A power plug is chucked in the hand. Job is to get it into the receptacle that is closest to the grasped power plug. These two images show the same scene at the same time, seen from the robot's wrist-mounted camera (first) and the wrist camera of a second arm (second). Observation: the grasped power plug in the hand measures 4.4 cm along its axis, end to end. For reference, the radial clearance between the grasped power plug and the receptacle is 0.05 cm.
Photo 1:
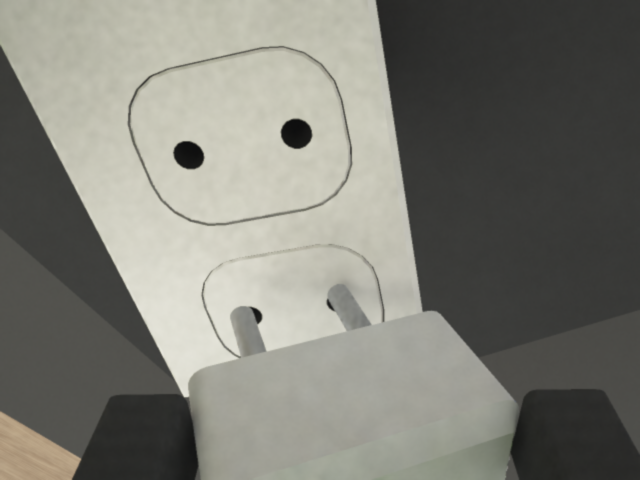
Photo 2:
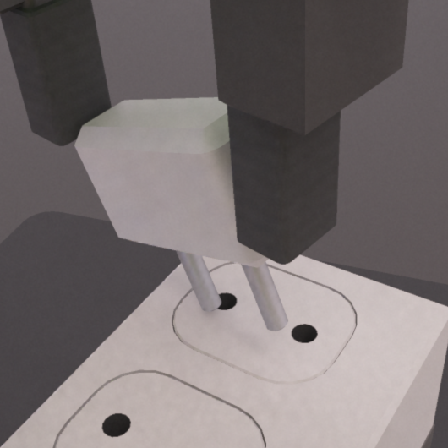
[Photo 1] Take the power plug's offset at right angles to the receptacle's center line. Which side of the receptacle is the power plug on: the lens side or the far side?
the lens side
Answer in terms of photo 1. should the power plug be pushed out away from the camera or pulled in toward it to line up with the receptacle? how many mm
pushed out away from the camera, 6 mm
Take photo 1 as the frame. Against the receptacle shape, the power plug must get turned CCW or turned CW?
CCW
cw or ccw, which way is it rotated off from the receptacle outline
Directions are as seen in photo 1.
cw
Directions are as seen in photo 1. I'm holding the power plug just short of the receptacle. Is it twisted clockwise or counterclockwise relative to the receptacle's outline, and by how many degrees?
Clockwise, 10 degrees.
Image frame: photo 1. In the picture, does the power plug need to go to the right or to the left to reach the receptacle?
It needs to go to the right.
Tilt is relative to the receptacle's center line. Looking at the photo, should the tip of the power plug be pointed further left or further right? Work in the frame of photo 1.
It should be pointed further right.
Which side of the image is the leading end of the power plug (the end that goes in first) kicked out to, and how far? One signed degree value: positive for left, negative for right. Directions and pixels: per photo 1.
19°
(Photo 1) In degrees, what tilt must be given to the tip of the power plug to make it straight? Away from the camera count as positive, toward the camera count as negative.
-6°
